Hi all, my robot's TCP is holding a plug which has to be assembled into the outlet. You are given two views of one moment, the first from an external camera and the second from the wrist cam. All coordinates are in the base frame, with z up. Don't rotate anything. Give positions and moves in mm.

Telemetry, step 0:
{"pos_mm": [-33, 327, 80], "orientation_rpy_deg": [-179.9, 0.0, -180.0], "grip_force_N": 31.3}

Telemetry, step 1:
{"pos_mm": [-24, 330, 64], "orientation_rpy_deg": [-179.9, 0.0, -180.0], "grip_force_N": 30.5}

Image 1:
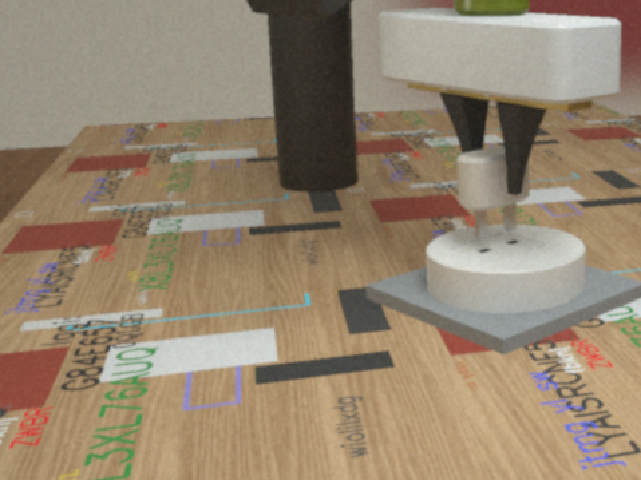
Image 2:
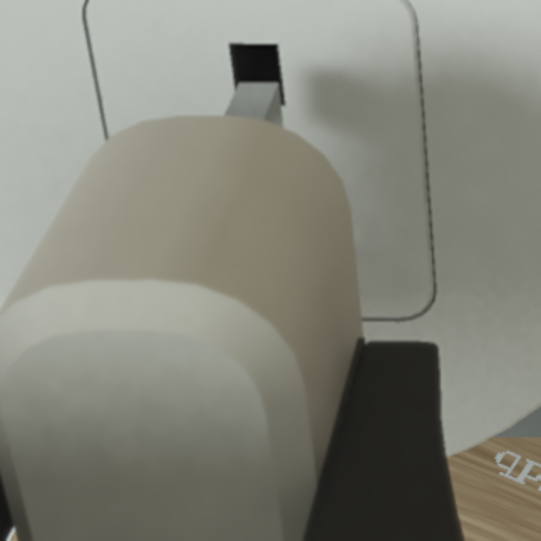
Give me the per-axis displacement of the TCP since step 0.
[9, 3, -16]
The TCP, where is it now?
[-24, 330, 64]
